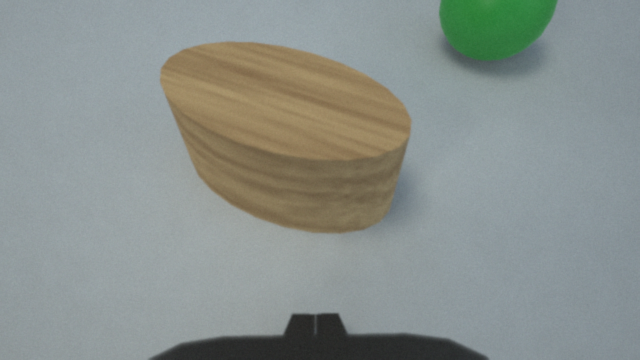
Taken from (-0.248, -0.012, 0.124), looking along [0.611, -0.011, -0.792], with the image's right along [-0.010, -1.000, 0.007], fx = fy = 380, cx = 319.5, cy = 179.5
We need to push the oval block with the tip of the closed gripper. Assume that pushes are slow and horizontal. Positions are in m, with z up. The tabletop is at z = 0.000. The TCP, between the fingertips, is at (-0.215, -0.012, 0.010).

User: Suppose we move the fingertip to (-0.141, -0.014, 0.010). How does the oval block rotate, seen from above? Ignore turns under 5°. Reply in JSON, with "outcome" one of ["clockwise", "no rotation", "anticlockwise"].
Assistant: {"outcome": "anticlockwise"}

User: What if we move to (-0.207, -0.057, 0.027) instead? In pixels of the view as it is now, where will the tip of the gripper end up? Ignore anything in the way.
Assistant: (486, 279)

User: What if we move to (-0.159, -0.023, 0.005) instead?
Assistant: (343, 186)

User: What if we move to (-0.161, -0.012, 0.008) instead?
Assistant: (315, 184)
